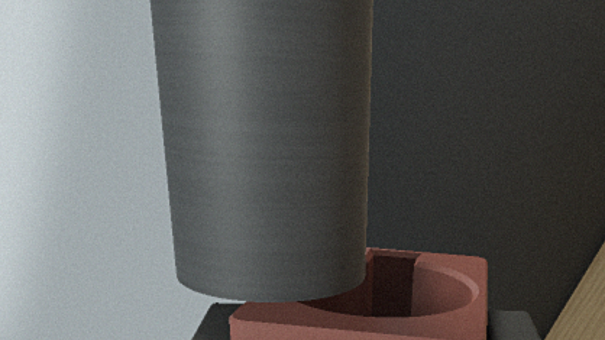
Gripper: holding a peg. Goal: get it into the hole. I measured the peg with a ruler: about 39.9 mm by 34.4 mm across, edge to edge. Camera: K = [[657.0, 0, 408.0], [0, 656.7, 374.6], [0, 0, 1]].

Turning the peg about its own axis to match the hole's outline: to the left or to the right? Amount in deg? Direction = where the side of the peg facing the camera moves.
right, 2°
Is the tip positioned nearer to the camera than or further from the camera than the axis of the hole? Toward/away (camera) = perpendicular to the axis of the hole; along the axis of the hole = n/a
further
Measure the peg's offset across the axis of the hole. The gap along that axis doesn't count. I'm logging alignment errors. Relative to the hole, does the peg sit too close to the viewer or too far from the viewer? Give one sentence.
It sits too far from the viewer.
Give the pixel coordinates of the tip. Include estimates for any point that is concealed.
(273, 272)
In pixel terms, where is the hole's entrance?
(379, 282)
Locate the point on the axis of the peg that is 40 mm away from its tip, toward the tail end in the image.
(265, 32)
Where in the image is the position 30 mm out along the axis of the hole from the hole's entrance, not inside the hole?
(385, 107)
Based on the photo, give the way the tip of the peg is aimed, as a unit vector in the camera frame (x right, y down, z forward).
[-0.06, 0.90, 0.42]
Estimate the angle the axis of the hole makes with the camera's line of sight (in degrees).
73°
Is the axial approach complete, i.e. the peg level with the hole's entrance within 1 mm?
yes
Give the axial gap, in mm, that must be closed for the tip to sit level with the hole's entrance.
0.1 mm
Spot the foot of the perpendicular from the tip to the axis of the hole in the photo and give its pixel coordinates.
(379, 282)
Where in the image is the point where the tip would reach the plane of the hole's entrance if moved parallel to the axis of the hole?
(273, 272)
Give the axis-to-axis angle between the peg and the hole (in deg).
0°
